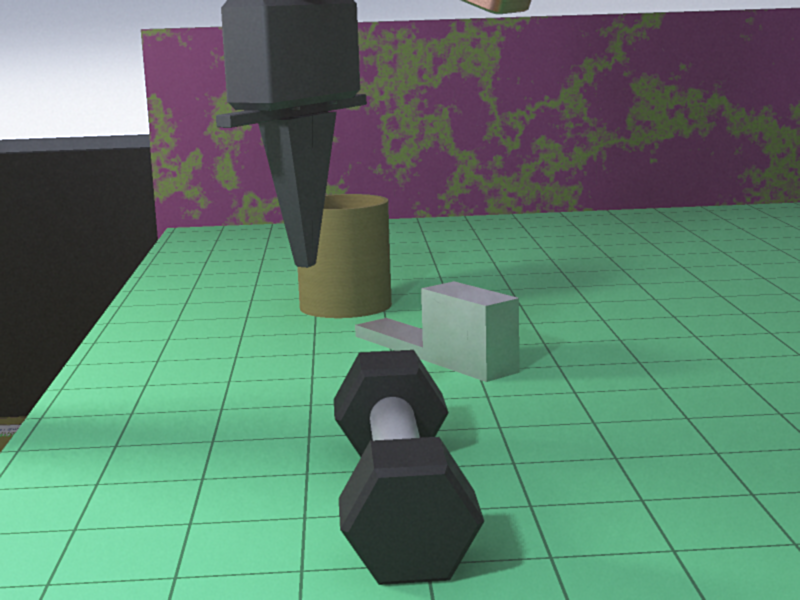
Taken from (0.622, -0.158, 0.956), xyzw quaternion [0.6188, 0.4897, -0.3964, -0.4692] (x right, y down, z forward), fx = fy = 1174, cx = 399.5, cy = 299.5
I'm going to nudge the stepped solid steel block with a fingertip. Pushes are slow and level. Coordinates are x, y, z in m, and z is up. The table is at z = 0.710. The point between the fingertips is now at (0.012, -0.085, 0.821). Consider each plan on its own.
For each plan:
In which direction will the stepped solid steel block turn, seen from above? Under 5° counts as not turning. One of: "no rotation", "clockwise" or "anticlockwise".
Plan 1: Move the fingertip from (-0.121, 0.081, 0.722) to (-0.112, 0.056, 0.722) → clockwise
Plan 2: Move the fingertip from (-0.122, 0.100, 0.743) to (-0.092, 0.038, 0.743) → clockwise
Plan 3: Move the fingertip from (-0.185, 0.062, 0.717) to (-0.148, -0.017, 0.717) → anticlockwise
